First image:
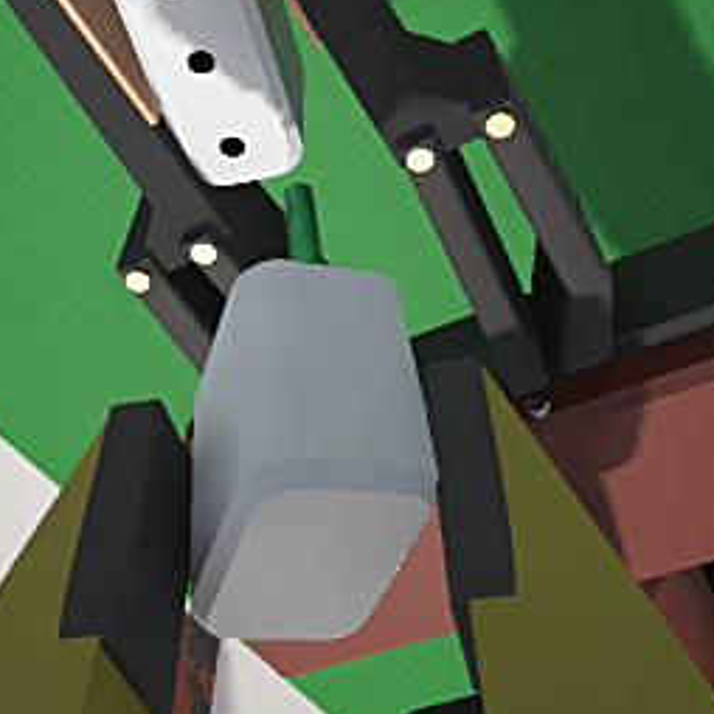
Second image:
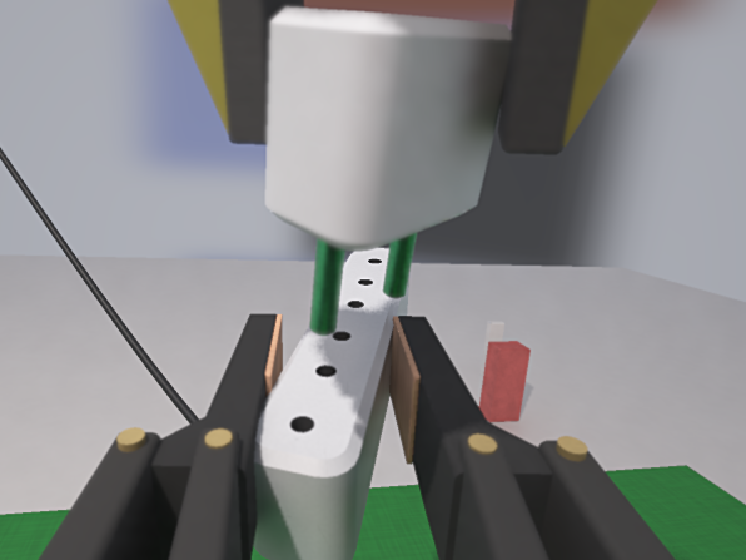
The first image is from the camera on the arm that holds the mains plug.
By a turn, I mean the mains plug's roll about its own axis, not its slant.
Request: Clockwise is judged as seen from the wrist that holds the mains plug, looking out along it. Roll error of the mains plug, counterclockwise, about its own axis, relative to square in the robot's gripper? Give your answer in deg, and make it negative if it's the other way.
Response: -28.7
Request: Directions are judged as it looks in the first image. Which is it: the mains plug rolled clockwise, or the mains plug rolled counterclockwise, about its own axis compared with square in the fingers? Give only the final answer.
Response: Clockwise
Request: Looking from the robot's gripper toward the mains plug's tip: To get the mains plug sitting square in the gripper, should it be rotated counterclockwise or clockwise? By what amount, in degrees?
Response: Counterclockwise, 28.7°
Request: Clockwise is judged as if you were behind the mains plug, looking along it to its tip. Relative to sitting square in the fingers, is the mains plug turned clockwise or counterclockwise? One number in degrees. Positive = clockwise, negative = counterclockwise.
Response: +28.7
